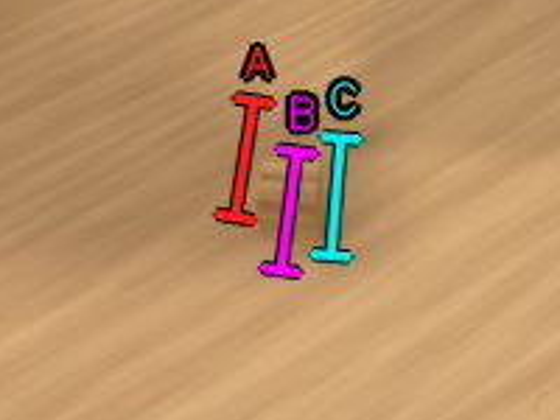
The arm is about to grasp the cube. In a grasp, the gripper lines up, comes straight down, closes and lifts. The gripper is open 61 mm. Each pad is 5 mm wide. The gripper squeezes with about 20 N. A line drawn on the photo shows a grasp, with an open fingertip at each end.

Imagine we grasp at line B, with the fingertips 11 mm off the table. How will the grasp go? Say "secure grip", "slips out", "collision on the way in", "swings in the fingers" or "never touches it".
secure grip
